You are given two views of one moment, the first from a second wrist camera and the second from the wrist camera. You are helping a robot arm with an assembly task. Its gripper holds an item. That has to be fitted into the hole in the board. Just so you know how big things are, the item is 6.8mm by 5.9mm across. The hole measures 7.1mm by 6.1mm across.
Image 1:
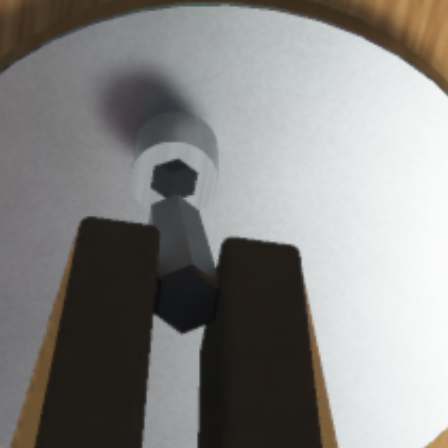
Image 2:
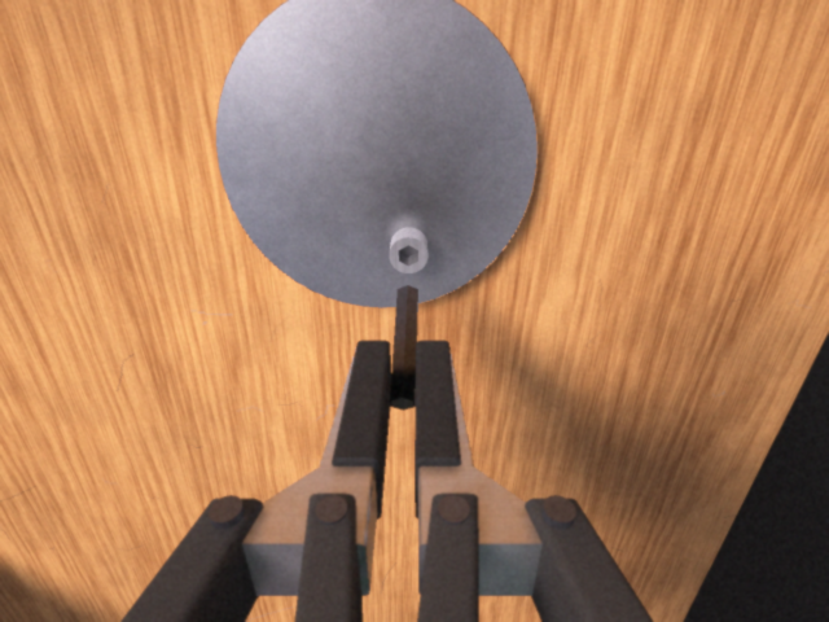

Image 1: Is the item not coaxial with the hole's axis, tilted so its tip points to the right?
No
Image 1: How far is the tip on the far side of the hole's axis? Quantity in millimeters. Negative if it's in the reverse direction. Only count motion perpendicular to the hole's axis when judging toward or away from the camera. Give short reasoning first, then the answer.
Image 1: tip at (173, 220), hole at (174, 180)
Image 2: tip at (408, 292), hole at (408, 255)
Let g be the gap along the axis, d the offset away from image 1's camera, and s the offset to the right in image 1
s ≈ 0.2 mm
In image 1 it looks 4.9 mm out along the axis: 0.5 g + 0.86 d = 4.9
In image 2 it looks 10.2 mm out along the axis: 0.38 g - 0.91 d + 0.14 s = 10.2
Solving: g = 16.9 mm, d = -4.1 mm
Answer: -4.1
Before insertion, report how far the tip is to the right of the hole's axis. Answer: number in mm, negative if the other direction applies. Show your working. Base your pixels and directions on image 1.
Tip at (173, 220), hole at (174, 180)
Gap along the axis ≈ 16.7 mm
Pushed straight in, it lands at (177, 154)
Its miss has a component of 1.5 px to the right
Scale that way ≈ 7.34 px/mm
Offset = 1.5 / 7.34 = 0.2 mm
Answer: 0.2
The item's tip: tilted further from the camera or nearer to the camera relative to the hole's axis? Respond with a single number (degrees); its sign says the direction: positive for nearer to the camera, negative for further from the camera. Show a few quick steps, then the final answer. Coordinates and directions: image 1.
Tip at (173, 220)
30 mm back along its center line: (184, 285)
If it were straight, that would be at (162, 382)
The difference has a component of 85.6 px nearer to the camera
At about 8.19 px/mm, that's 85.6 / 8.19 = 10.5 mm
Its tail end leans asin(10.5 / 30) = 20° that way, so its tip points further from the camera
Answer: -20
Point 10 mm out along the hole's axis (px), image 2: (407, 269)
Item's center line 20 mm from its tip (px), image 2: (405, 350)
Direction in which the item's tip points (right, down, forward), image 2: [0.02, -0.75, 0.66]
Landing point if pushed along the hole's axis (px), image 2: (409, 268)
